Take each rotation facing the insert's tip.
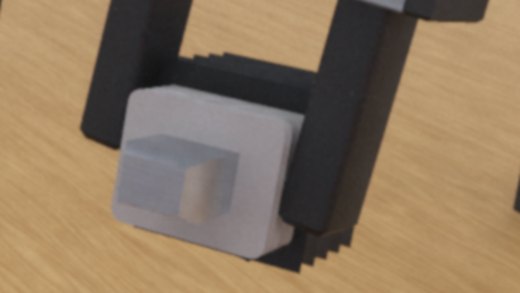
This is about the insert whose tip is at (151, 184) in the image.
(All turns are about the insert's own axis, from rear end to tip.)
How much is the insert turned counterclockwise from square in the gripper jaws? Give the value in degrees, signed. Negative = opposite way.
5.8
